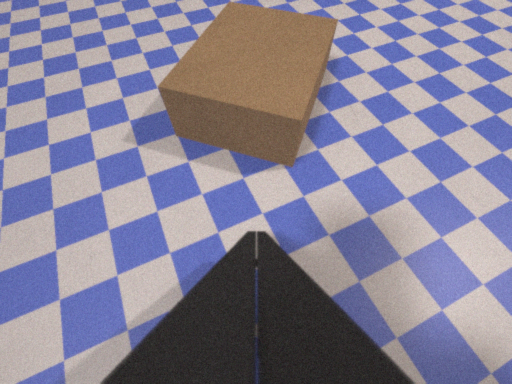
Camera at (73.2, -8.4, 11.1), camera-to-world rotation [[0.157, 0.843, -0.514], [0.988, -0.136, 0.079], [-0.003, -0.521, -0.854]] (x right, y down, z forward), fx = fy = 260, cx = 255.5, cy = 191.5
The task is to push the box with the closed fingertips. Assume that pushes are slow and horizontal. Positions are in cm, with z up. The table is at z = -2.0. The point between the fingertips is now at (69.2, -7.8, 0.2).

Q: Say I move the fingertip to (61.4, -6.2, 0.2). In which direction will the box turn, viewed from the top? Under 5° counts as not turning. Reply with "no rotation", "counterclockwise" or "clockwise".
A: no rotation

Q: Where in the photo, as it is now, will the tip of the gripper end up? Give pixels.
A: (261, 116)
